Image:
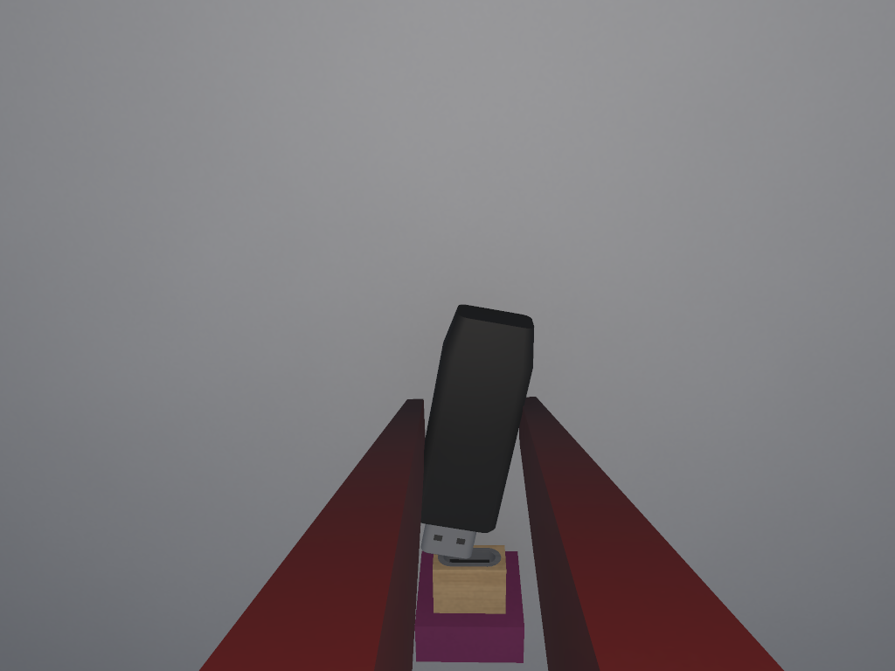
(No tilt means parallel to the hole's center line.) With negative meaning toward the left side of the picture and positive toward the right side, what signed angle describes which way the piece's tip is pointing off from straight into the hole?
-10.9°
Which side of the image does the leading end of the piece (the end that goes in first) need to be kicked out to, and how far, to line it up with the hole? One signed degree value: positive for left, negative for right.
-10.9°
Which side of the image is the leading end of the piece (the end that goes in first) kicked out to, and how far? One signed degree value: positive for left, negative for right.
10.9°
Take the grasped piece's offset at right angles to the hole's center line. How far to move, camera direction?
2.8 mm away from the camera.
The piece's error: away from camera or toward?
Toward the camera.
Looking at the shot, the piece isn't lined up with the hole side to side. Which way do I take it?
Right
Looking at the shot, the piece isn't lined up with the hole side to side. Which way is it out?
Left
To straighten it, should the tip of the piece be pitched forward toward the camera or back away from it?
The tip should be pitched back away from the camera.
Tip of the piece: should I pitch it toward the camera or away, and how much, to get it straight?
Away, 2.5°
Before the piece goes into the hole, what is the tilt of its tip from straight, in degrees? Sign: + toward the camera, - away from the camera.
+2.5°
